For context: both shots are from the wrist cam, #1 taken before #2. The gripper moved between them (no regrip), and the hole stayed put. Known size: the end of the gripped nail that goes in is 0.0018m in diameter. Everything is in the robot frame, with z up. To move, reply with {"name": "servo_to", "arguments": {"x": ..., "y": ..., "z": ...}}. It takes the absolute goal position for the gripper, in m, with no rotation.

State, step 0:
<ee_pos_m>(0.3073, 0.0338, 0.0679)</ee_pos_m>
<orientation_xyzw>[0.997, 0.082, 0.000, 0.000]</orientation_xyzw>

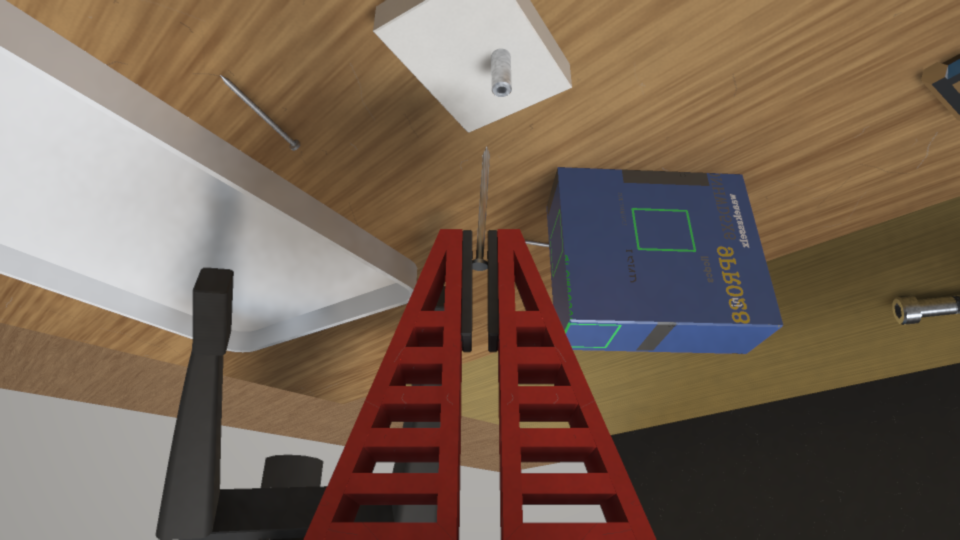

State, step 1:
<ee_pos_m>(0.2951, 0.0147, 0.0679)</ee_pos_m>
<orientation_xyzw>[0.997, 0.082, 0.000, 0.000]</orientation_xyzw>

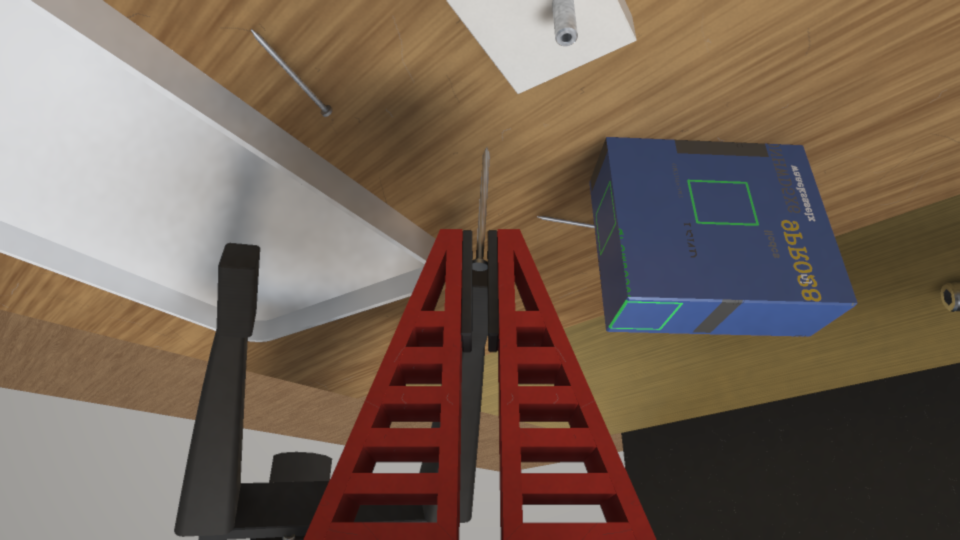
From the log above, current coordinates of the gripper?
(0.2951, 0.0147, 0.0679)

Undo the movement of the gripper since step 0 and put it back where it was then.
{"name": "servo_to", "arguments": {"x": 0.3073, "y": 0.0338, "z": 0.0679}}
